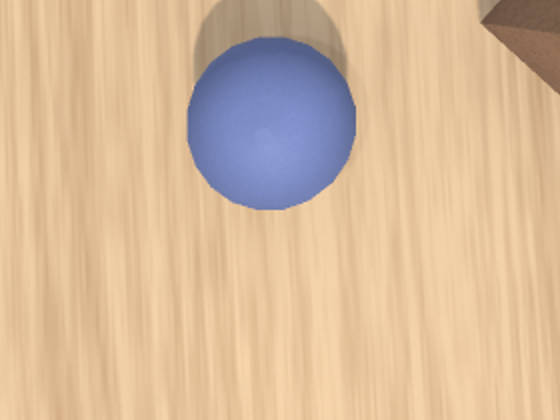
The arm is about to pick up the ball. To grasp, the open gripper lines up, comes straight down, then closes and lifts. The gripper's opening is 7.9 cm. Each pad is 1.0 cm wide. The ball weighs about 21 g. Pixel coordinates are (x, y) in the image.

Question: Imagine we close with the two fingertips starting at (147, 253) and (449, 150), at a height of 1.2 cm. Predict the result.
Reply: A finger catches its edge, and pushes it aside.
